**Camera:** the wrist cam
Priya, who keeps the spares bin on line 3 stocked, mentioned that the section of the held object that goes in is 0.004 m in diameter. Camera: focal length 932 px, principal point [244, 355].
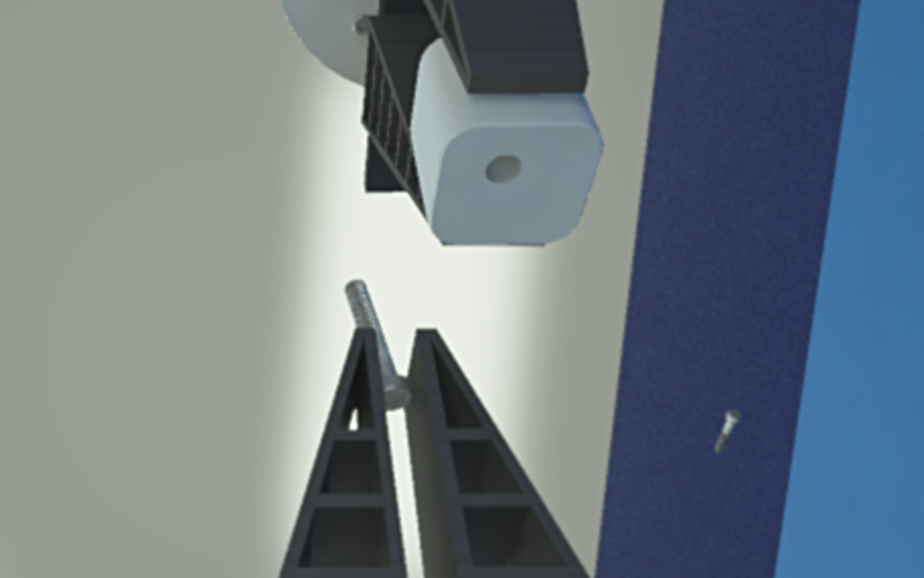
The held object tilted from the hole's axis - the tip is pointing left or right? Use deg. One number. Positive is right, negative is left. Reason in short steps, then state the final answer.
Tip at [354, 286]
20 mm back along its center line: [384, 372]
If it were straight, that would be at [364, 376]
The difference has a component of 20.1 px right
At about 6.47 px/mm, that's 20.1 / 6.47 = 3.1 mm
Its rear end leans asin(3.1 / 20) = 9° that way, so its tip points left
So: -9
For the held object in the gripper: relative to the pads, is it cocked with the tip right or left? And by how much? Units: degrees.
left, 9°
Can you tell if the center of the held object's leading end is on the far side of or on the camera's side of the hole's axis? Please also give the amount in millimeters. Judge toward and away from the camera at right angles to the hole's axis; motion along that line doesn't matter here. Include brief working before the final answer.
Tip at [354, 286], hole at [503, 169]
Gap along the axis ≈ 0.4 mm
Pushed straight in, it lands at [354, 284]
Its miss has a component of 82.3 px away from the camera
Scale that way ≈ 4.67 px/mm
Offset = 82.3 / 4.67 = 17.6 mm
So: far side, 17.6 mm
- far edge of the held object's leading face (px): [357, 294]
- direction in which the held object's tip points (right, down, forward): [-0.15, -0.72, 0.68]
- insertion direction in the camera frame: [0.00, -0.75, 0.66]
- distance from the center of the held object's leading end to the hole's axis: 31.6 mm
